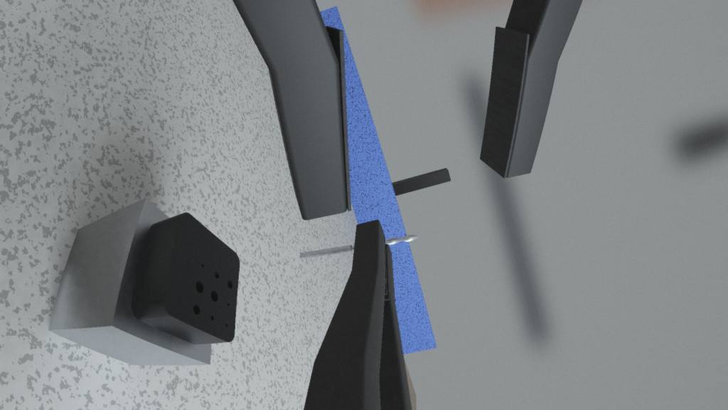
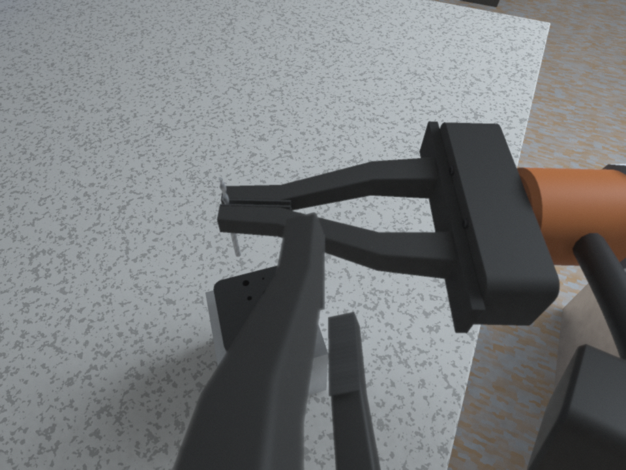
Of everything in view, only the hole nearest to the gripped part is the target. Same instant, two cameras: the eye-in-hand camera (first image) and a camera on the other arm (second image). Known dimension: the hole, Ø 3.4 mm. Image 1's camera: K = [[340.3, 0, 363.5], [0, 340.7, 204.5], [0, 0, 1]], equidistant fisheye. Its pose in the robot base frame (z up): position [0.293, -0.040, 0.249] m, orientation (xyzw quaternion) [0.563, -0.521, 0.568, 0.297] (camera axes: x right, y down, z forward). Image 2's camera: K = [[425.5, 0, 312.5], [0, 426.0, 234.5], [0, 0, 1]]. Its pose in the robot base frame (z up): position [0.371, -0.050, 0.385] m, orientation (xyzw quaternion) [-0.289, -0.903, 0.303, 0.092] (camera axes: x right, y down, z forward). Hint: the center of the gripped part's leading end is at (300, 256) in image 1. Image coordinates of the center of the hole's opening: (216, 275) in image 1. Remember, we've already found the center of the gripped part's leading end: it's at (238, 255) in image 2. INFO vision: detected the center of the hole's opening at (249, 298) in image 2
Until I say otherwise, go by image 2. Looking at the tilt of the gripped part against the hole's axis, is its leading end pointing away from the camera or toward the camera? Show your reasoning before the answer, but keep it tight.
Leading end at (238, 255)
50 mm back along its center line: (222, 187)
If it were straight, that would be at (222, 195)
The difference has a component of 8.7 px away from the camera
At about 1.52 px/mm, that's 8.7 / 1.52 = 5.7 mm
Its back end leans asin(5.7 / 50) = 7° that way, so its leading end points toward the camera
Answer: Toward
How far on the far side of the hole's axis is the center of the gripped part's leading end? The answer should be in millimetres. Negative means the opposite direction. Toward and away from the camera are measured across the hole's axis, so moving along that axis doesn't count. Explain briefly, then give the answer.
Image 2: leading end at (238, 255), hole at (249, 298)
Image 1: leading end at (300, 256), hole at (216, 275)
Let g be the gap along the axis, d the offset away from image 2's camera, and s the offset to the right in image 2
s ≈ 0.1 mm
In image 2 it looks 25.0 mm out along the axis: 0.5 g + 0.87 d = 25.0
In image 1 it looks 40.6 mm out along the axis: 0.8 g + 0.52 d - 0.31 s = 40.6
Solving: g = 51.3 mm, d = -0.7 mm
Answer: -0.7
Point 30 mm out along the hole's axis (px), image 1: (263, 265)
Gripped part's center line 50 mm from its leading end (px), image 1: (406, 238)
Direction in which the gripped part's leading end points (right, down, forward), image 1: [-0.98, 0.18, 0.10]
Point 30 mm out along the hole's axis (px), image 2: (243, 274)
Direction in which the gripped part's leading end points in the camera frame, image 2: [0.02, 0.69, 0.73]
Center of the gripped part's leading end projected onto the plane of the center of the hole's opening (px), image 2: (249, 298)
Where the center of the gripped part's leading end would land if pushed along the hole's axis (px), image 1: (216, 275)
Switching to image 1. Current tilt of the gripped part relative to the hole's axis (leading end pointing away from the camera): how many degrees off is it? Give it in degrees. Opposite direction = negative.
-5
